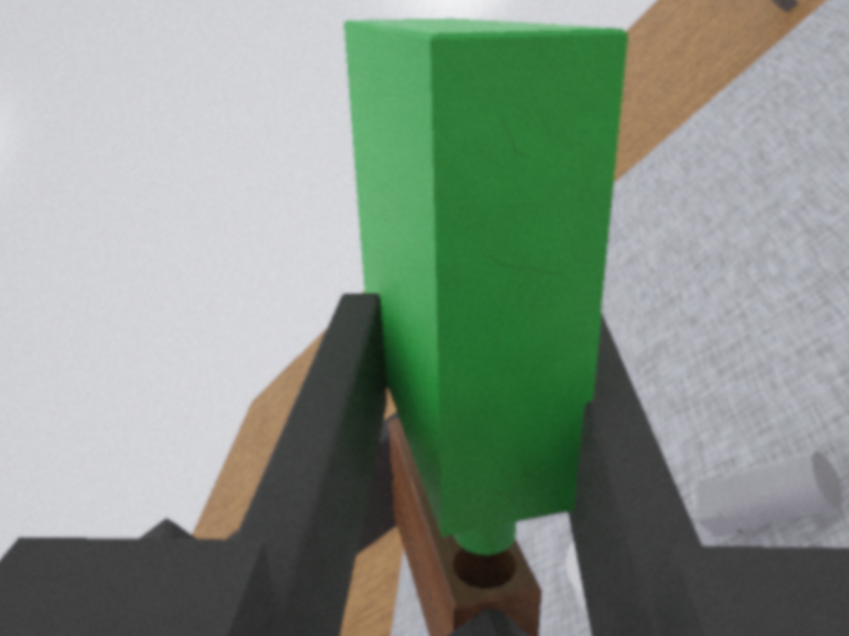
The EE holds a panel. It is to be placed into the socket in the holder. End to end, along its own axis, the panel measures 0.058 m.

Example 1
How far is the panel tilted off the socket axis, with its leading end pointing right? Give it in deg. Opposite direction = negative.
0
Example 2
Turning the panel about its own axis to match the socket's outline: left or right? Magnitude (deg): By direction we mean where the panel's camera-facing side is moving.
0°
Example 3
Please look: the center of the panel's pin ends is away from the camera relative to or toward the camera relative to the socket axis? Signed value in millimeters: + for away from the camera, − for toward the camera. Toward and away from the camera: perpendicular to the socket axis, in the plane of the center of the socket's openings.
+0.1
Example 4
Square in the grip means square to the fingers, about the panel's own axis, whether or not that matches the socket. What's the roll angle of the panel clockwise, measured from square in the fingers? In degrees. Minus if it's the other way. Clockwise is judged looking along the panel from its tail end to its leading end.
-16
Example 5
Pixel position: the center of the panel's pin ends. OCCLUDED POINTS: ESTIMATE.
x=452, y=462
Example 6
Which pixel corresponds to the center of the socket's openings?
x=452, y=489
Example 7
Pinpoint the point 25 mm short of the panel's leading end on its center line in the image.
x=450, y=307
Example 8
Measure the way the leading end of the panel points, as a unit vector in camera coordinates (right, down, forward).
[0.01, 0.89, 0.46]
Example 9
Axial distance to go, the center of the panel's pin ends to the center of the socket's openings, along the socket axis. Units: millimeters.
4.9 mm
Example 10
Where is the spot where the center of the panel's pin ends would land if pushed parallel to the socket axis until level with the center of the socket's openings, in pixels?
x=452, y=488
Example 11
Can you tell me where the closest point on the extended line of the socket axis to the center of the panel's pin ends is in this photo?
x=452, y=462
